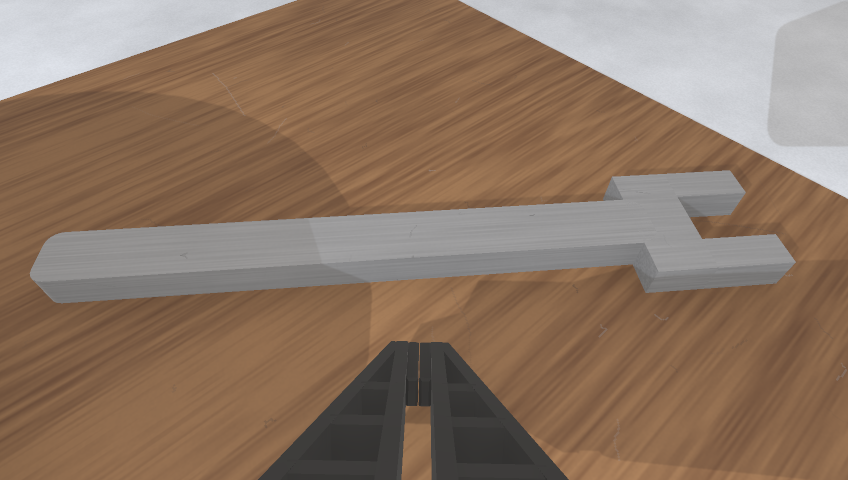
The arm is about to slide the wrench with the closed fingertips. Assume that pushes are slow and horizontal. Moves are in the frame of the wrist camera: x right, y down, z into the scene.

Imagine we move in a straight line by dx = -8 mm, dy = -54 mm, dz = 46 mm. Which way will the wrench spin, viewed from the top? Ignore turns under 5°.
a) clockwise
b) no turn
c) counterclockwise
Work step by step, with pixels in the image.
The push goes from (419, 354) to (395, 153).
In the image, it goes mostly up.
The center of mass is at (450, 242).
The push's line passes left of the center of mass.
Pushing up, left of the center of mass, turns it clockwise.
Answer: a
